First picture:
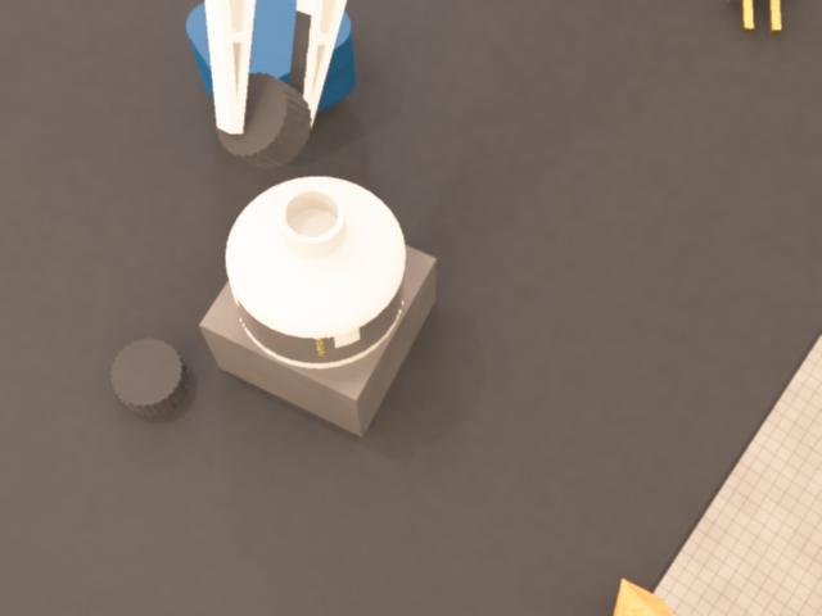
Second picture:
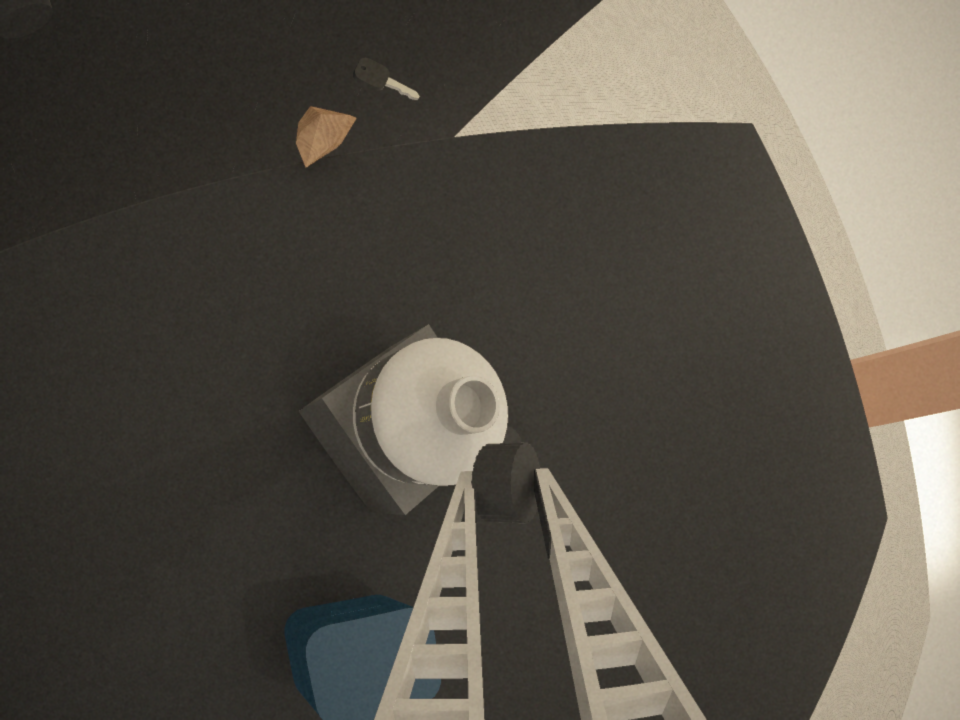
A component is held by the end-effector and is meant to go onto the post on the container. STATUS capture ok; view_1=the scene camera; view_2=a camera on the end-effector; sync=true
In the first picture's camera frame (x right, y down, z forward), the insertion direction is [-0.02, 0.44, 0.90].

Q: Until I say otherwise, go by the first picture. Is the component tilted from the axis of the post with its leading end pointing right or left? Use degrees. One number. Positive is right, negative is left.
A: 31.5
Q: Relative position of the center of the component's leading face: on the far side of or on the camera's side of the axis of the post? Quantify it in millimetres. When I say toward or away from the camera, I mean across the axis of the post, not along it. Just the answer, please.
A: 27.6 mm to the far side
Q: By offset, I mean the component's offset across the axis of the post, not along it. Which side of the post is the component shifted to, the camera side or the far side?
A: The far side, 27.6 mm.
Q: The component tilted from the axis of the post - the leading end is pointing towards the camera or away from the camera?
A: Away
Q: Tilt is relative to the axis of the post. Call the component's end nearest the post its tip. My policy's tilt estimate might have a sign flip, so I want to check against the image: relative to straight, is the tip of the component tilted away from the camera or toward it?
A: The tip is tilted away from the camera.
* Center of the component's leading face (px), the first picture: (276, 127)
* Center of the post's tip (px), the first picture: (311, 213)
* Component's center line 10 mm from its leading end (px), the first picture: (258, 117)
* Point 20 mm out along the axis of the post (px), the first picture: (308, 179)
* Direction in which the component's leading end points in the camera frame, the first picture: [0.47, 0.18, 0.86]
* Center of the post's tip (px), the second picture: (475, 403)
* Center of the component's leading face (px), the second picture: (489, 482)
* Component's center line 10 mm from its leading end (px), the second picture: (516, 482)
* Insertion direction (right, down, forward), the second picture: [-0.50, 0.18, 0.85]
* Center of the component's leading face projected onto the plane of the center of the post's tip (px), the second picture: (475, 482)
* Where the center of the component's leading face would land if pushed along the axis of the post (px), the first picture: (278, 145)
